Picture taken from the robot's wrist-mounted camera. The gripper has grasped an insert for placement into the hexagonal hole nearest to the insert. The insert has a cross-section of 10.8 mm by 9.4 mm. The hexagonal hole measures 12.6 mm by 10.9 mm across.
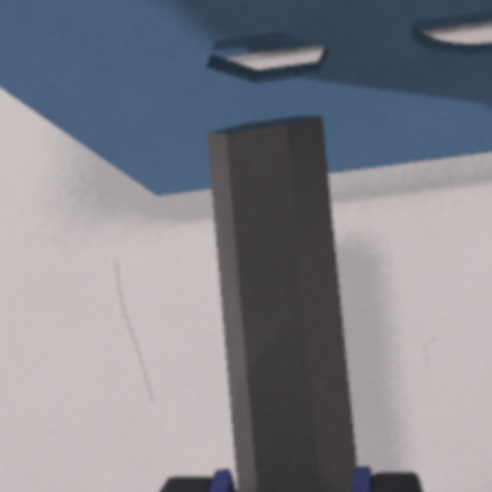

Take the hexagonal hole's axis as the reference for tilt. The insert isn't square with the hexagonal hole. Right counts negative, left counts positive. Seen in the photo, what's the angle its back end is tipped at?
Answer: -9°
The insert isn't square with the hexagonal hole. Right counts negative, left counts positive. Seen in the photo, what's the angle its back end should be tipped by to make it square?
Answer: 9°
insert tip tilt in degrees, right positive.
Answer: -9
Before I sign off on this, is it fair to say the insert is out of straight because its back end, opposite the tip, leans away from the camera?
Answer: Yes
